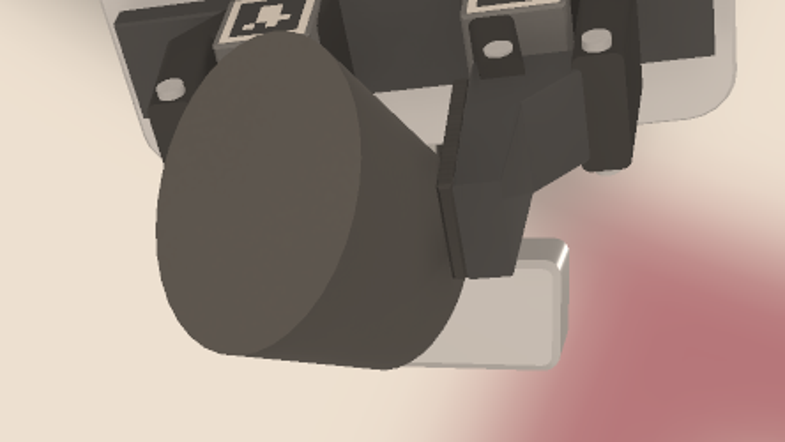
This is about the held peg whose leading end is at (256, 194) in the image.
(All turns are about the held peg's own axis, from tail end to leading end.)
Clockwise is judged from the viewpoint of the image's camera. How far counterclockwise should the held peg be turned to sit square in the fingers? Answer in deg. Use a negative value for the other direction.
17
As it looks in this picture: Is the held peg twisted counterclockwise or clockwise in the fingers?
clockwise
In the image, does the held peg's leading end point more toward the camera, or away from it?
toward
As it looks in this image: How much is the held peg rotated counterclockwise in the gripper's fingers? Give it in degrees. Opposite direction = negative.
-17
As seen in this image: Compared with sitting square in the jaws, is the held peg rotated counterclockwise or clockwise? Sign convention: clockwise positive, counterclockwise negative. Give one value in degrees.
17
